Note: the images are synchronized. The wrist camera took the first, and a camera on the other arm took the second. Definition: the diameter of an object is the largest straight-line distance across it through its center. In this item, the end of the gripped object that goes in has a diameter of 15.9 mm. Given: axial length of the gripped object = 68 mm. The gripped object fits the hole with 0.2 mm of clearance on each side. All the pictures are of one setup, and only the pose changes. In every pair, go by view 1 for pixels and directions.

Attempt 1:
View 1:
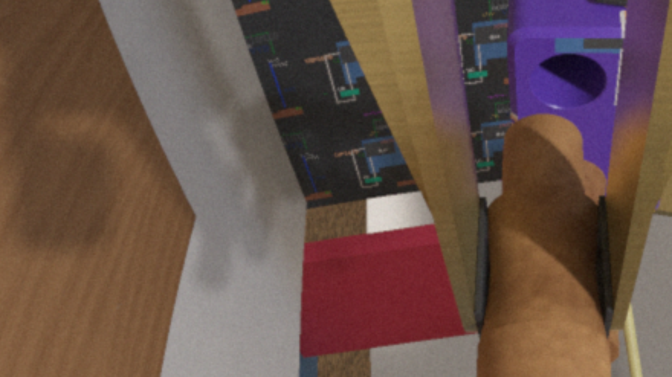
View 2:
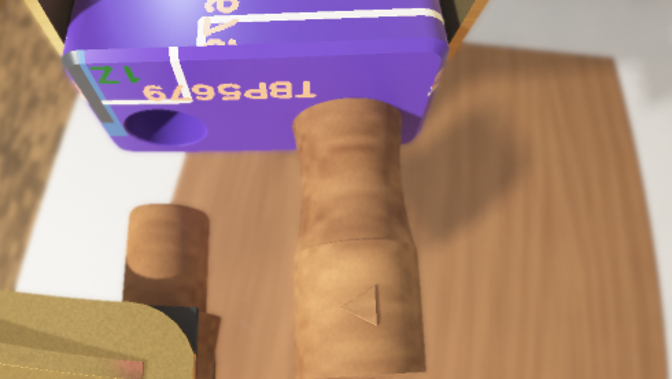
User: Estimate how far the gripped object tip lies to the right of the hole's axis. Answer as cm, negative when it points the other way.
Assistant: -0.6
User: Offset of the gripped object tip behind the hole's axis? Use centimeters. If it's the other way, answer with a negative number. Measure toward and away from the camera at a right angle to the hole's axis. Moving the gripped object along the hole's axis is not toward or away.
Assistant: 0.1
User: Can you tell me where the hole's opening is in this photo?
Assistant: [568, 82]

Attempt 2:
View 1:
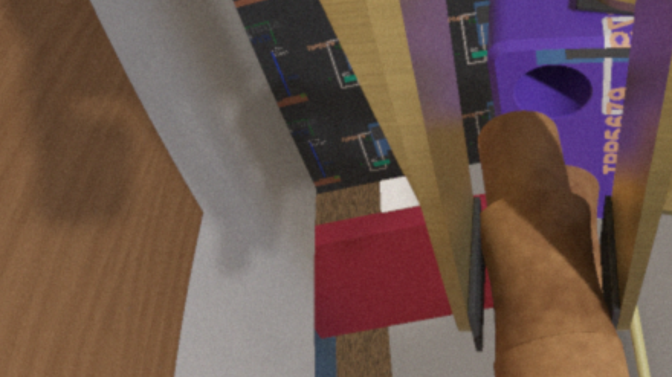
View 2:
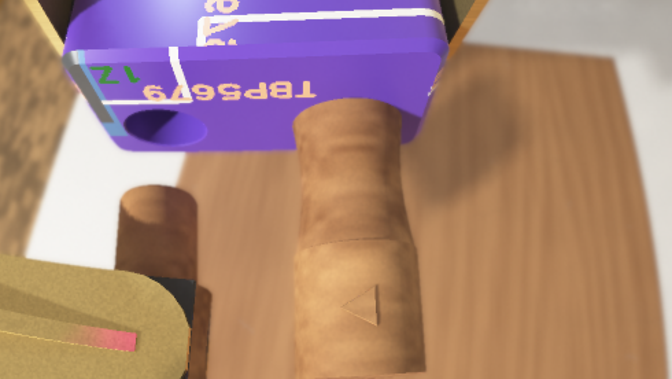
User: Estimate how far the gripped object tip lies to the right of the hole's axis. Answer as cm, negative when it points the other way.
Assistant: -0.7
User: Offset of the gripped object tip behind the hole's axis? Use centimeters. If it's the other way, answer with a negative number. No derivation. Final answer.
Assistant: -0.2
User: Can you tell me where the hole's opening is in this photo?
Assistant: [553, 93]

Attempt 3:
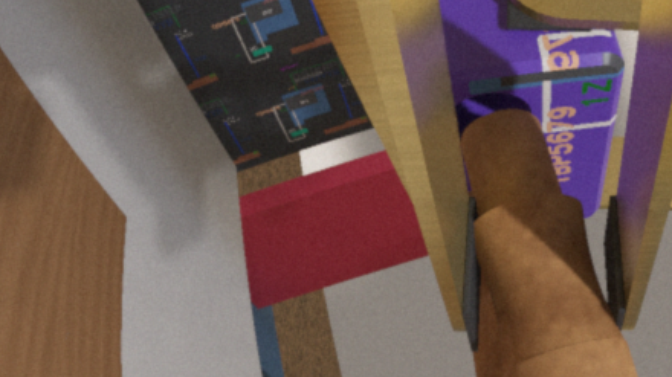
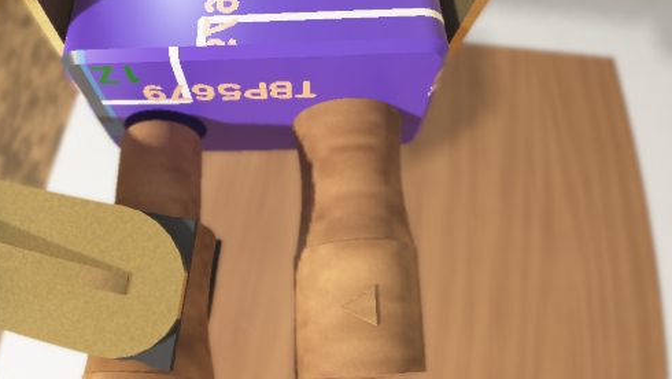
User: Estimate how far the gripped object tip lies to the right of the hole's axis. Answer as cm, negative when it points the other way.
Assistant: 0.2
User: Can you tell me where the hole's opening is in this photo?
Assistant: [489, 119]

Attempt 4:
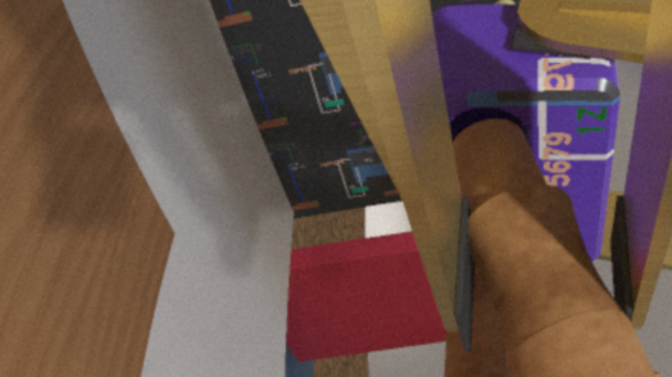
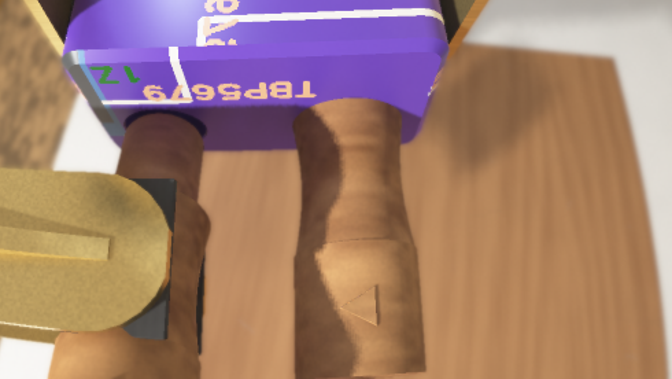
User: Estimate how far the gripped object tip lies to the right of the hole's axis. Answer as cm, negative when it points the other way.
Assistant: 0.0
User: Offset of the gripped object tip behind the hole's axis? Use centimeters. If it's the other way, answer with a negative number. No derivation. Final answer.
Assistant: 0.0
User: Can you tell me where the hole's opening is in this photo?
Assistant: [486, 136]
